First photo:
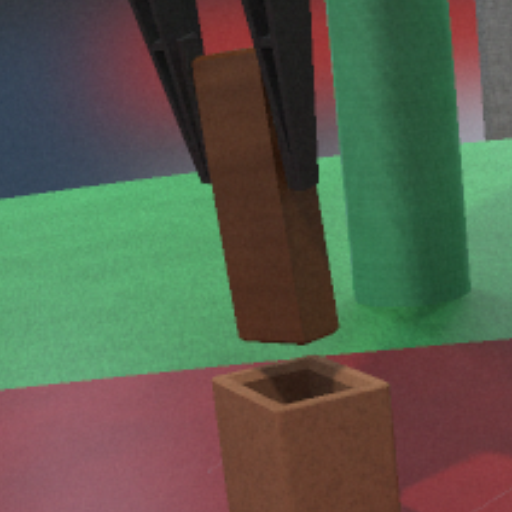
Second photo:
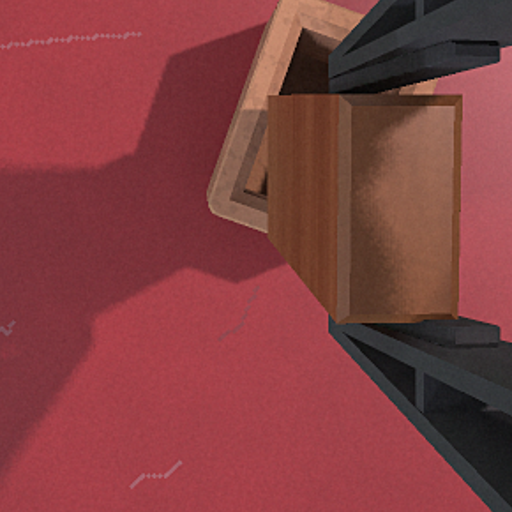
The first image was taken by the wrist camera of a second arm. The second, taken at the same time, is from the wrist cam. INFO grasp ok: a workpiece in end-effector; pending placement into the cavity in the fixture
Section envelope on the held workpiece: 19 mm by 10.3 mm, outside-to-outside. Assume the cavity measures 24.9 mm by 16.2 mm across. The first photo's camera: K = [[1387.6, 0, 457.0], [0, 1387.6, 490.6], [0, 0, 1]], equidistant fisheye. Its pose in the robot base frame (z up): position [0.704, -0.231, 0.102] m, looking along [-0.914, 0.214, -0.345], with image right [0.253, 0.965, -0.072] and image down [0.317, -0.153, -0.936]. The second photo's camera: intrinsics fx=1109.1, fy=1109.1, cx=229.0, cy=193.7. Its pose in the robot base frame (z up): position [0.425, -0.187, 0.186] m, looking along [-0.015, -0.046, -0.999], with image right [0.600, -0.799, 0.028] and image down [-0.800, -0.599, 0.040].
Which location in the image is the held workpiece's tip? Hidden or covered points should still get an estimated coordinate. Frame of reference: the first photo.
(289, 337)
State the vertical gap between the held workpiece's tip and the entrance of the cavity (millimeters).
7.3 mm
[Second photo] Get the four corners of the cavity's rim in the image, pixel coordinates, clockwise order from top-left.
(303, 25), (411, 64), (351, 230), (244, 192)
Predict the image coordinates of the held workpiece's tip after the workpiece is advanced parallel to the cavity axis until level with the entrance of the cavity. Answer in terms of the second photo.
(299, 165)
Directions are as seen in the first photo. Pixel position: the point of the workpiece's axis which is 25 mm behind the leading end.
(268, 216)
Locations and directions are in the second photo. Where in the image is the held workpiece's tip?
(304, 166)
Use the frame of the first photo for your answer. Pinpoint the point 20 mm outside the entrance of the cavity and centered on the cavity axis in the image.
(287, 282)
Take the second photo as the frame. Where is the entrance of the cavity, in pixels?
(327, 128)
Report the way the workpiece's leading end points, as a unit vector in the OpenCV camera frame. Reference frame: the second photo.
[-0.07, -0.09, 0.99]
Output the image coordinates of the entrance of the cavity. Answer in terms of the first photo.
(297, 380)
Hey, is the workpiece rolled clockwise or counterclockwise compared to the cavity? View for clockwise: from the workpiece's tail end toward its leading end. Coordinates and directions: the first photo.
counterclockwise
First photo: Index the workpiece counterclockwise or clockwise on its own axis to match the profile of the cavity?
clockwise
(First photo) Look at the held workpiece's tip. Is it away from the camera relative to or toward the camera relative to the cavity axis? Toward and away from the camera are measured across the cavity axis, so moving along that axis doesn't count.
away
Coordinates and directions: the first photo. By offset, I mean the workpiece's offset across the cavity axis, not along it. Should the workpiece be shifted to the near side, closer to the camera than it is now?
Yes
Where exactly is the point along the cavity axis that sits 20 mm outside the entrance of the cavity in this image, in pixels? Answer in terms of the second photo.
(346, 125)
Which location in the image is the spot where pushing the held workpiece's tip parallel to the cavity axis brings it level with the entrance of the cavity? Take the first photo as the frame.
(293, 372)
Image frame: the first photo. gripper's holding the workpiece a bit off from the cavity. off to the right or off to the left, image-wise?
to the left
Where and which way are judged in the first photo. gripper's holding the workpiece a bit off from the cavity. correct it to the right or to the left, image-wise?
to the right
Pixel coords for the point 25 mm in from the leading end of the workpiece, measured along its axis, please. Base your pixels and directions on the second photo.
(334, 179)
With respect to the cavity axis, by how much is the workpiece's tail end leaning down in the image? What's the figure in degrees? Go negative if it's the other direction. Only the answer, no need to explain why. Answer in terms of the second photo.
3
